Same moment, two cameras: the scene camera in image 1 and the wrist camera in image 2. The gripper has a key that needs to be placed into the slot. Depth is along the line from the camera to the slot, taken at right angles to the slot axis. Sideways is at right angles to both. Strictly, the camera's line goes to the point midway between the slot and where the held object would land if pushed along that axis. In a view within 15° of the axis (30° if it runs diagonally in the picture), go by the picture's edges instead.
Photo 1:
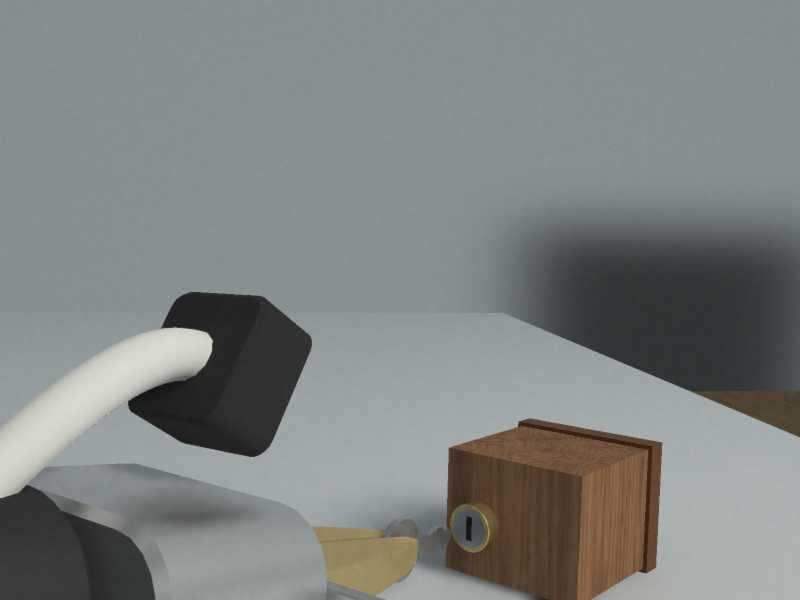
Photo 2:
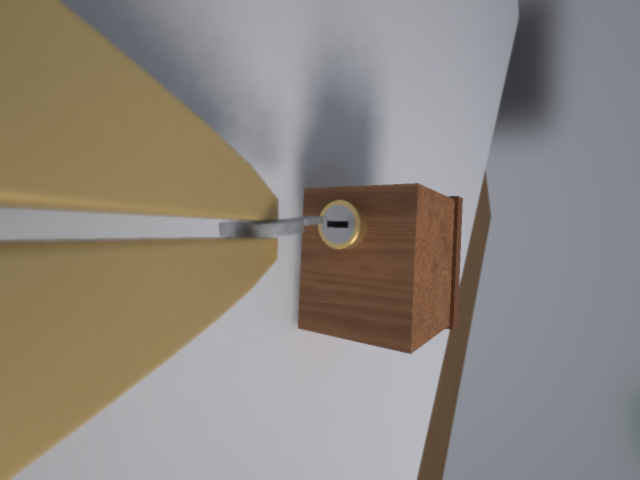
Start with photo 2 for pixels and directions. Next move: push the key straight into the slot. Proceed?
No. Swing the key's tail end 7° up in the image and 8° away from the camera, pivoting on its tip. Shift the key 1.4 mm down in the image. Then push it straight in.
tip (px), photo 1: (448, 534)
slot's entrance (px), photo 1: (468, 528)
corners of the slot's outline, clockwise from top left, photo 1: (466, 516), (472, 517), (471, 541), (465, 539)
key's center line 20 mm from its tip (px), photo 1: (421, 542)
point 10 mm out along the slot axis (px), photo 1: (453, 535)
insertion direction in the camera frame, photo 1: [0.64, -0.06, 0.77]
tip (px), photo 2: (322, 218)
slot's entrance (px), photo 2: (337, 224)
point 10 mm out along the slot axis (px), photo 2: (323, 222)
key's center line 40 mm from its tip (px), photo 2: (251, 228)
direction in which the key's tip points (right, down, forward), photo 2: [0.45, -0.10, 0.89]
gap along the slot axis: 11.3 mm
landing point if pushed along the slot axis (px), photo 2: (338, 220)
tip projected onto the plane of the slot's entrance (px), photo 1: (465, 527)
